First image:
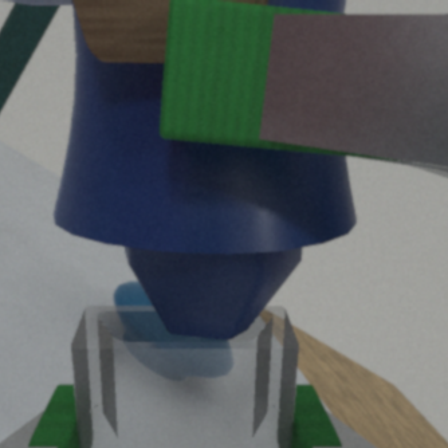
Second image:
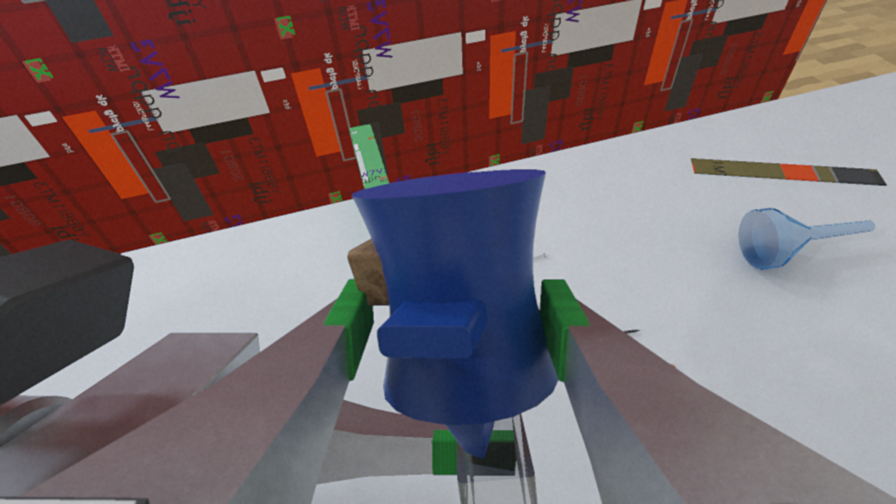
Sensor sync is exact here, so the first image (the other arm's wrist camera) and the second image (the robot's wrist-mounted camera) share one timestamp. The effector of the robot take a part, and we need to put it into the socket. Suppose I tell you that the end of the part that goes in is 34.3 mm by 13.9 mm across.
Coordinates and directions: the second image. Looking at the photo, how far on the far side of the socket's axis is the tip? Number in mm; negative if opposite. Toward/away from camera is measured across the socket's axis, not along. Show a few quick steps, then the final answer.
The second image: tip at (478, 440), socket at (491, 434)
The first image: tip at (202, 330), socket at (185, 325)
Let g be the gap along the axis, d the offset away from the second image's camera, and s the offset to the right in the second image
s ≈ -4.1 mm
In the second image it looks -1.3 mm out along the axis: 0.83 g + 0.56 d + 0.01 s = -1.3
In the first image it looks 3.3 mm across the axis (right is positive): -1.0 d - 0.02 s = 3.3
Solving: g = 0.7 mm, d = -3.2 mm
=> -3.2

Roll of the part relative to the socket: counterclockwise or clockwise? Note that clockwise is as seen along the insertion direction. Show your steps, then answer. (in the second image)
Across its tip, its midline runs from (468, 439) to (489, 441)
Matched to the socket, that would run from (467, 441) to (489, 439)
So it's rolled about 14° clockwise
=> Clockwise

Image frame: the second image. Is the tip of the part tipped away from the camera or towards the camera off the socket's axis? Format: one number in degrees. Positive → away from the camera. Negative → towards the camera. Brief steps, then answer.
Tip at (478, 440)
50 mm back along its center line: (460, 286)
If it were straight, that would be at (459, 285)
The difference has a component of 0.4 px towards the camera
At about 1.03 px/mm, that's 0.4 / 1.03 = 0.4 mm
Its back end leans asin(0.4 / 50) = 0° that way
=> 0
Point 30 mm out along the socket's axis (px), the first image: (185, 170)
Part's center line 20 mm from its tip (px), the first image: (204, 227)
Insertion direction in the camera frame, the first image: [0.00, 0.91, 0.41]
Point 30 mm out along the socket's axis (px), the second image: (481, 346)
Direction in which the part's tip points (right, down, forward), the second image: [0.11, 0.97, 0.23]
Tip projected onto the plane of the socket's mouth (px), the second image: (478, 442)
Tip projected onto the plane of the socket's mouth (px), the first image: (202, 333)

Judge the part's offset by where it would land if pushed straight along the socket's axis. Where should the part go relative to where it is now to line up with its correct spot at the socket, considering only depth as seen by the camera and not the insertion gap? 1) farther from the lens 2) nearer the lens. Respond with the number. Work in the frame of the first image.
1

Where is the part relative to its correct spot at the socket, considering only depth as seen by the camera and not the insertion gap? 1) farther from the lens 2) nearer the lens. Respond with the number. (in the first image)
2
